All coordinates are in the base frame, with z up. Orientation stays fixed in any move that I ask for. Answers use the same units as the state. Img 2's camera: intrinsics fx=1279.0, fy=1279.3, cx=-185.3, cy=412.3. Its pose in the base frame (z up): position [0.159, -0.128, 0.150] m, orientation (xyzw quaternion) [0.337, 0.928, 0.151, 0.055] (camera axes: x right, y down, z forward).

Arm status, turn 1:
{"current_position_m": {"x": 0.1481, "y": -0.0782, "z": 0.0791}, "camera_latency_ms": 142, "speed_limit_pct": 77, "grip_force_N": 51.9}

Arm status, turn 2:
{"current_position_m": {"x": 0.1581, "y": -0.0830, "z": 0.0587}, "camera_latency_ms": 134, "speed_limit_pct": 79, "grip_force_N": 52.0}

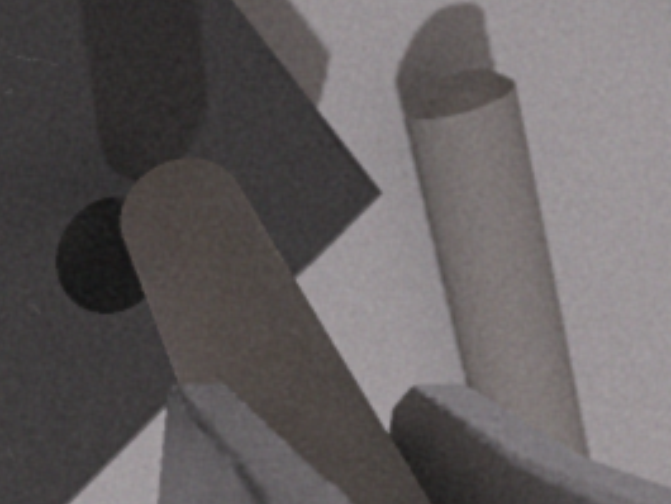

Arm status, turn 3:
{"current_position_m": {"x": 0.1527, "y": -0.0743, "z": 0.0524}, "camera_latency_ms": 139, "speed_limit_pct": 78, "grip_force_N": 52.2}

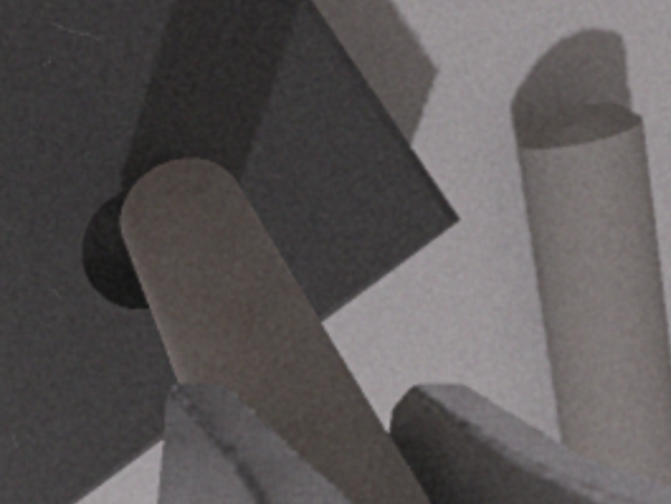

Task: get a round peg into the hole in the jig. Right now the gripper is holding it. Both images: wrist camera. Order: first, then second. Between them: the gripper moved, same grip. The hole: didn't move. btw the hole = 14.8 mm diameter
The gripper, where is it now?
{"x": 0.1527, "y": -0.0743, "z": 0.0524}
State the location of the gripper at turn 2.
{"x": 0.1581, "y": -0.0830, "z": 0.0587}
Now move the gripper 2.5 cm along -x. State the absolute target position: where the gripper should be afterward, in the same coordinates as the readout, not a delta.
{"x": 0.1277, "y": -0.0743, "z": 0.0524}
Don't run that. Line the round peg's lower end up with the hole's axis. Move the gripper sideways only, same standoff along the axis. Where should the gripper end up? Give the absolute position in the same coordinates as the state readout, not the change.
{"x": 0.1582, "y": -0.0722, "z": 0.0524}
